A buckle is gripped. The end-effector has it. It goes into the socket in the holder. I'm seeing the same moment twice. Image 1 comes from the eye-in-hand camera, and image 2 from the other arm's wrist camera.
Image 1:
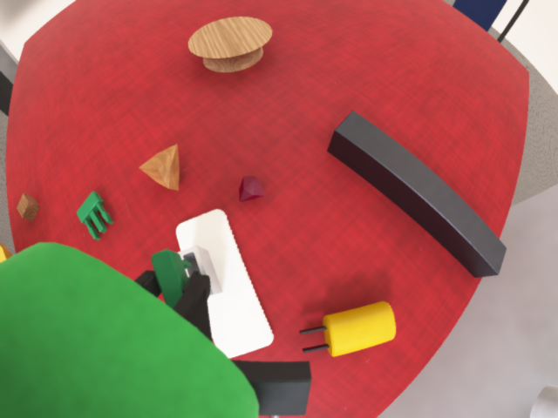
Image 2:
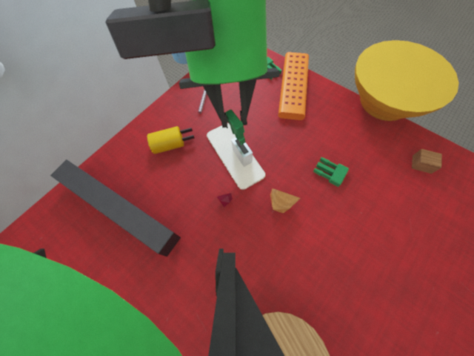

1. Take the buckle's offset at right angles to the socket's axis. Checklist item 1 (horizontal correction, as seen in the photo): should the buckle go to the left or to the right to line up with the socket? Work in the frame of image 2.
Right

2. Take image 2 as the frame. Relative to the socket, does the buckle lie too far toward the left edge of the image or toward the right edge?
It lies too far toward the left edge.

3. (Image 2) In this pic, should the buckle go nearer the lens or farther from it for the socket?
Nearer

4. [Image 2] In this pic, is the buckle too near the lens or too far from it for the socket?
Too far

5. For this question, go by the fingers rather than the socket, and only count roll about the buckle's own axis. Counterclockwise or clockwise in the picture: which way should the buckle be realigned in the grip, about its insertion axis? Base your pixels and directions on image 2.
clockwise

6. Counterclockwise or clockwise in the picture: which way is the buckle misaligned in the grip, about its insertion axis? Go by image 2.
counterclockwise

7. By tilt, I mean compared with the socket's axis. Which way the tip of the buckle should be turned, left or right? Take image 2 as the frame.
It should be turned to the left.

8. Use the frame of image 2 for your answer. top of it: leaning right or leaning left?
left
